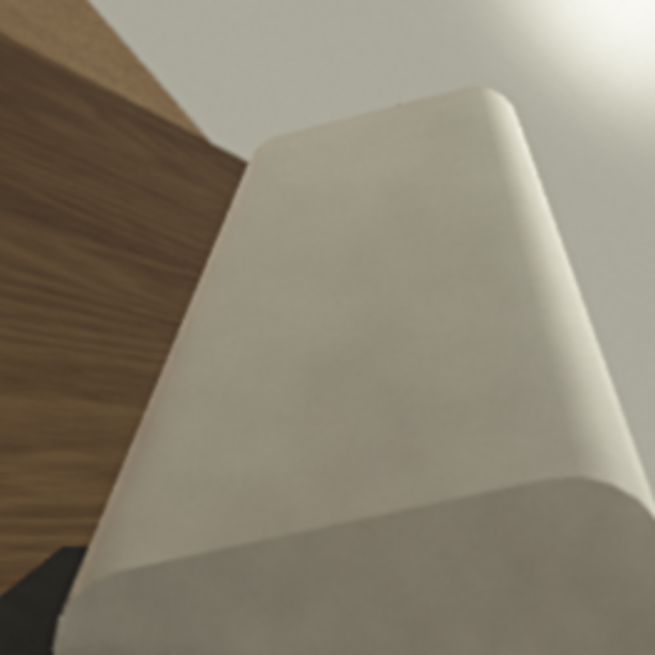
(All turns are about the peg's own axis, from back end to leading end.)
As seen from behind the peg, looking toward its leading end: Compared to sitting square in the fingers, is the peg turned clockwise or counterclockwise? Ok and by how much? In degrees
15° counterclockwise
